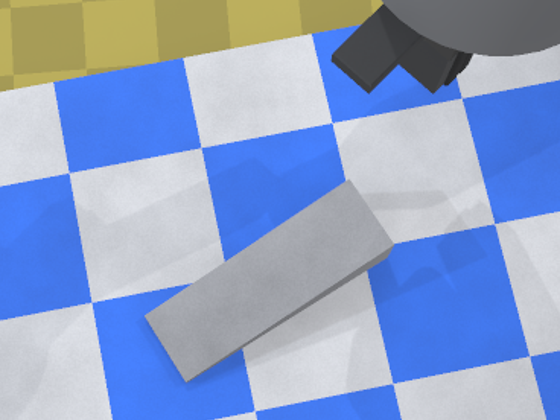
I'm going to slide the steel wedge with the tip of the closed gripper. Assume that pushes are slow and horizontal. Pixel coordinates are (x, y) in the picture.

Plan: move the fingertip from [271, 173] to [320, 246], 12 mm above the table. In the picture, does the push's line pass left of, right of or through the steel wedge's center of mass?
Right of it

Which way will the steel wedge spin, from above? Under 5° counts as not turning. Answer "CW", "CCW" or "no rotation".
CW
